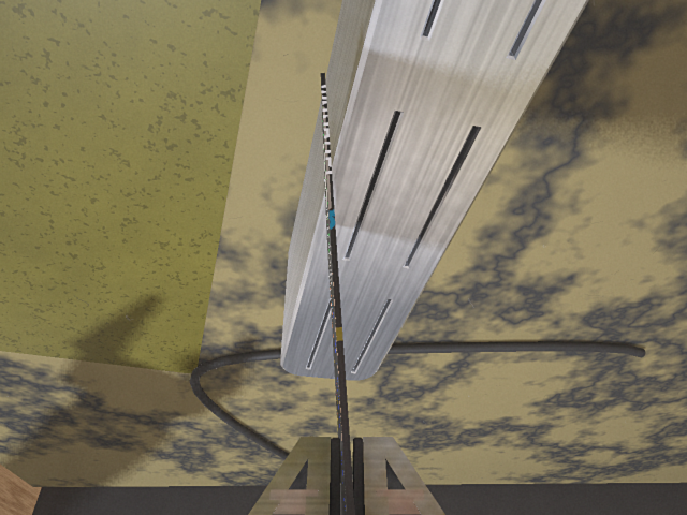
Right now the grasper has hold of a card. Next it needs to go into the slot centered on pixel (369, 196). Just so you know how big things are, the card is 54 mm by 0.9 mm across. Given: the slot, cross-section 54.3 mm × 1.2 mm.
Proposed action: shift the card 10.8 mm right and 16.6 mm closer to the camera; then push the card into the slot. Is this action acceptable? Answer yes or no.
No. That move goes the wrong way. Tilt the card's tail end 2.6° left and 6.3° closer to the camera, pivoting on its tip. Roll it 12.7° clockwise, as seen from its tail end. Move the card 10.8 mm right and 16.6 mm farther from the camera. Then guide it straight in.

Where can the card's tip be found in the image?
(326, 169)

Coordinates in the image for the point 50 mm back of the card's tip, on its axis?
(337, 364)

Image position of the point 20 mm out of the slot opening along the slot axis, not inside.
(372, 251)

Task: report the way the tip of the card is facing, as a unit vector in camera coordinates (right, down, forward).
[-0.07, -0.83, 0.55]

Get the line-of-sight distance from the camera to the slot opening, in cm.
14.2 cm

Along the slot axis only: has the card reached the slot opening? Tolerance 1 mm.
No

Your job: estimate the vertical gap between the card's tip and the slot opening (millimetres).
8.0 mm

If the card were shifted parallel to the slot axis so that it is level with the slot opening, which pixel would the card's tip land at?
(326, 148)
